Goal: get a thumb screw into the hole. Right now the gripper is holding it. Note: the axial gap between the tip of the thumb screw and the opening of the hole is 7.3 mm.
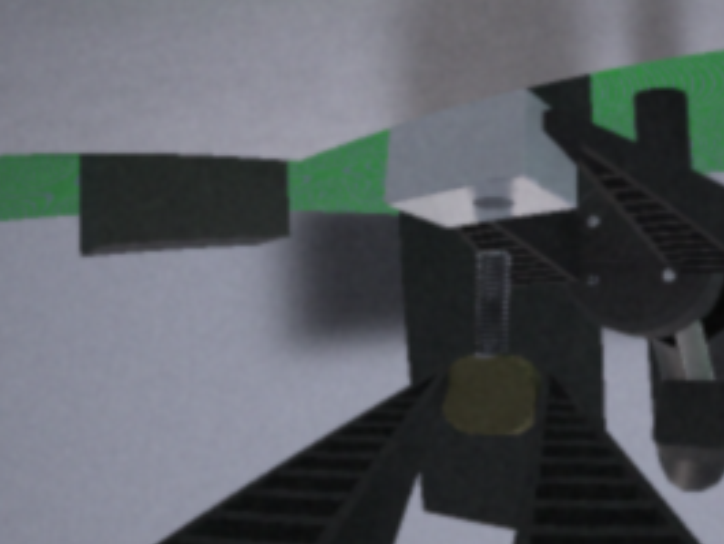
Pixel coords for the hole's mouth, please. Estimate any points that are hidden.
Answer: [493, 203]
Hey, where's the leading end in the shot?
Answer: [493, 255]
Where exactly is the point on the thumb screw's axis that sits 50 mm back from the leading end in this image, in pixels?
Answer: [489, 426]
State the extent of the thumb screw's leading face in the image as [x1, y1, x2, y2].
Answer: [477, 251, 510, 258]
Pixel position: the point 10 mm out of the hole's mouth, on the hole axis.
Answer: [492, 241]
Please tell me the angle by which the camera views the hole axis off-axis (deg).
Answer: 72°
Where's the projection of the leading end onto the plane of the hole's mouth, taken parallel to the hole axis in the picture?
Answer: [494, 231]
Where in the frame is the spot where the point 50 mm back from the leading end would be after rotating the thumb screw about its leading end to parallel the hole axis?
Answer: [490, 426]
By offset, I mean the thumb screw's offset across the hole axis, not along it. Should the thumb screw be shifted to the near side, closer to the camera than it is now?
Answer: Yes
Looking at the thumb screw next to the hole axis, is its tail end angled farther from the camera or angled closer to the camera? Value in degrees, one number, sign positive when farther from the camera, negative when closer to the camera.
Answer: 1
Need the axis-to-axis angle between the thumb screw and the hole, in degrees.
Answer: 1°
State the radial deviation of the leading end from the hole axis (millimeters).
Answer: 27.3 mm
